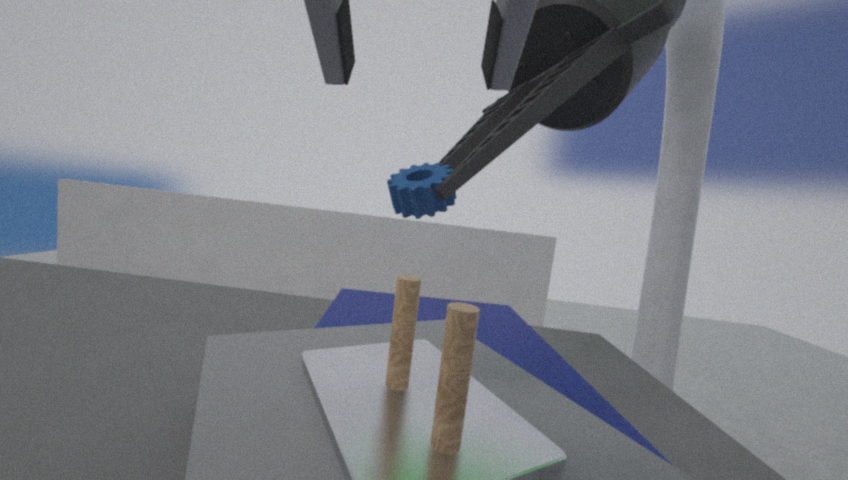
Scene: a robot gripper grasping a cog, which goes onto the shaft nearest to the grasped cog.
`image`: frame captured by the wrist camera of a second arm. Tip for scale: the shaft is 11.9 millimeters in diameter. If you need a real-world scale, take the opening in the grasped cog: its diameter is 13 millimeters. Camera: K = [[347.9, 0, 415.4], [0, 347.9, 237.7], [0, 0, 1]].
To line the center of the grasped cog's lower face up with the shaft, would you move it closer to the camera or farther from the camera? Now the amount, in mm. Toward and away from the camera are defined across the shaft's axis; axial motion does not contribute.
Unclear from this view: probably between 10.0 mm closer and 1.0 mm farther. I'd look again from closer, or from another side.
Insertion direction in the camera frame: [-0.11, 0.99, 0.10]
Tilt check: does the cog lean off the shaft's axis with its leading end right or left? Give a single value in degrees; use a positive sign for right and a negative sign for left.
15
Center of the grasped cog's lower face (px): (424, 202)
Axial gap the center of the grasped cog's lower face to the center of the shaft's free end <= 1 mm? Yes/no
No
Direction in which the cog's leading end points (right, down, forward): [0.17, 0.84, 0.52]
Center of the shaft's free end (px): (409, 277)
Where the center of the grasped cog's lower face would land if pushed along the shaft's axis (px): (415, 277)
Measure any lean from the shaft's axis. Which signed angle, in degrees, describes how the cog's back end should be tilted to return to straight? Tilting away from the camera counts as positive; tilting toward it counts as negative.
+27°
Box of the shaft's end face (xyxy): [397, 275, 421, 280]
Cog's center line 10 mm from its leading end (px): (421, 183)
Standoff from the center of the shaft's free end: 37.1 mm
